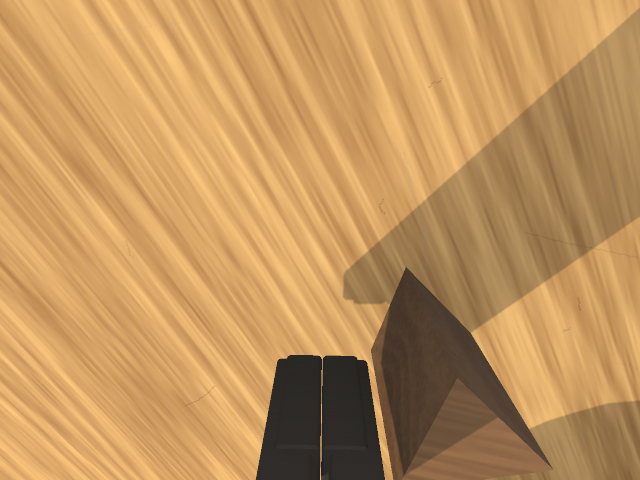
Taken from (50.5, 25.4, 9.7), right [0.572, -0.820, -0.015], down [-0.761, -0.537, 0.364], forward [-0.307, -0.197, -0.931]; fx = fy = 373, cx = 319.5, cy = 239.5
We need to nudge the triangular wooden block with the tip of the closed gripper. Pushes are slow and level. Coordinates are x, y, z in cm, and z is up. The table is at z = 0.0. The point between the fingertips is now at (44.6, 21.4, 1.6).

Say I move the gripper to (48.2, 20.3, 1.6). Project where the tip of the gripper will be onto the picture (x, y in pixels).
(440, 296)

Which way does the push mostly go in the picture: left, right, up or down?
right

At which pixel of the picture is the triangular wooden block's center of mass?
(435, 368)

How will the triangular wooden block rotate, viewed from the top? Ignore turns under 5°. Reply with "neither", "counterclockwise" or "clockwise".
clockwise
